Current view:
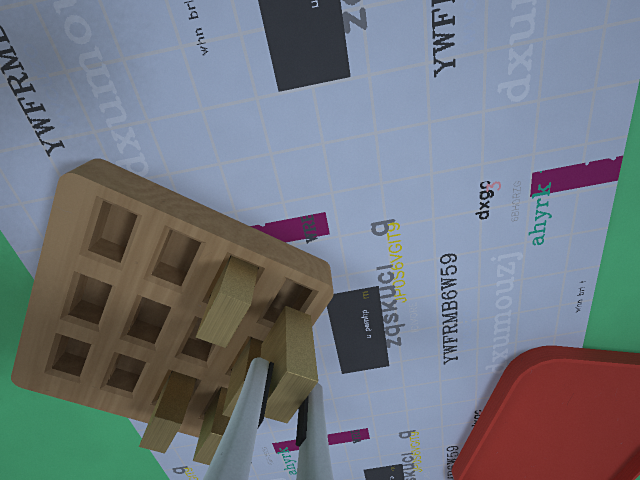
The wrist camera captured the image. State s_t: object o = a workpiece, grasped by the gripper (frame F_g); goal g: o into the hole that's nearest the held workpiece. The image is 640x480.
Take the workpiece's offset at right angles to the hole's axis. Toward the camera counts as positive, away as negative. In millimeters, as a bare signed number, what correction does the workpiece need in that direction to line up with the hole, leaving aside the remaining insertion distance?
7.7
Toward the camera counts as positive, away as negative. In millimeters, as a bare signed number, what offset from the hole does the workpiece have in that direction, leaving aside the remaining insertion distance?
-7.7
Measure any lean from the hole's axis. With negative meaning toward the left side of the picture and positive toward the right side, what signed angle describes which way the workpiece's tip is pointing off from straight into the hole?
-3°
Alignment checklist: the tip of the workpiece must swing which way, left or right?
right
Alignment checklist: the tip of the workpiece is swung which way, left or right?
left
